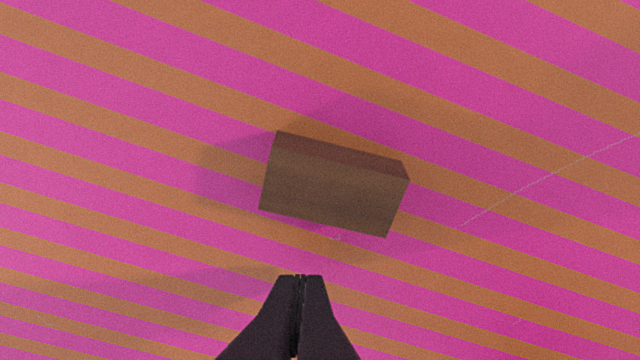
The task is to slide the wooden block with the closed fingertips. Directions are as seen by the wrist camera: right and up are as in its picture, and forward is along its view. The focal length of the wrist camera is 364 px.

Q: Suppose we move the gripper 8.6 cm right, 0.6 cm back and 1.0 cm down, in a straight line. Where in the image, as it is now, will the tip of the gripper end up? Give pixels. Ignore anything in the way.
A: [535, 318]

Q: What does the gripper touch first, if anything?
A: Nothing
